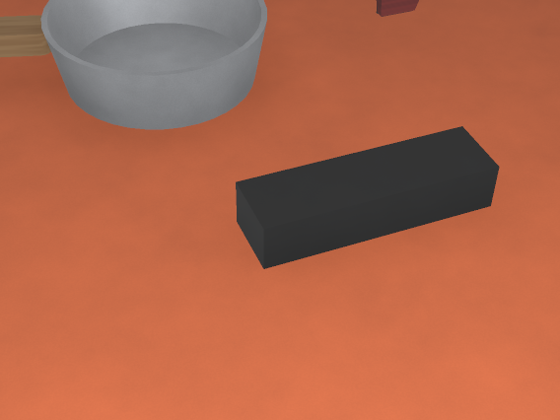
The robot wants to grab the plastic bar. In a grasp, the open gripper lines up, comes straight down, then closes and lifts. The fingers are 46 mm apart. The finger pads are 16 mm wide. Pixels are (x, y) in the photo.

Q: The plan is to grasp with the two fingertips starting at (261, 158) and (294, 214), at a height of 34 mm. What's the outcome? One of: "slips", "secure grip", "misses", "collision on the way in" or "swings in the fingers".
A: misses
